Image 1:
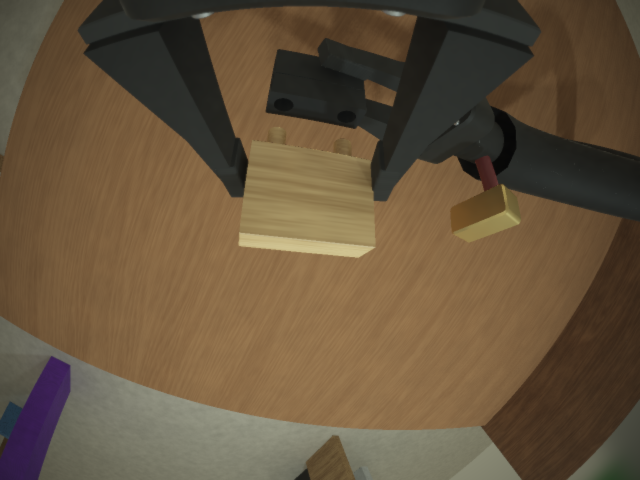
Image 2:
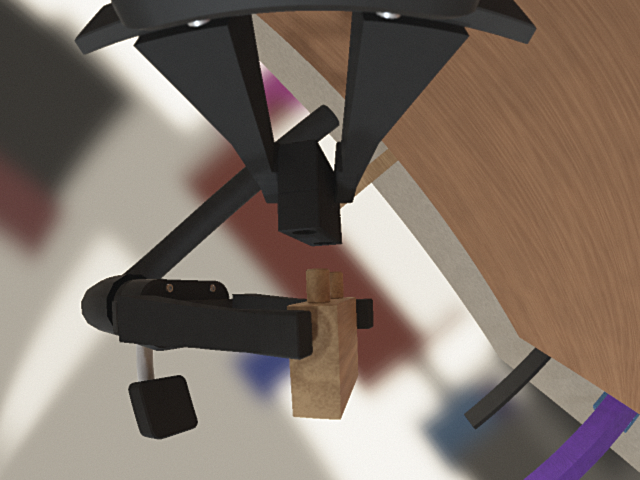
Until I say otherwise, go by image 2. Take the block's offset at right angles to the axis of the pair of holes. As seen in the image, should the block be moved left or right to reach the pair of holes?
Left

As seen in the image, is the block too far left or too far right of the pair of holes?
Too far right

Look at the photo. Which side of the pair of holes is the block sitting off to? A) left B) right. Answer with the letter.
B
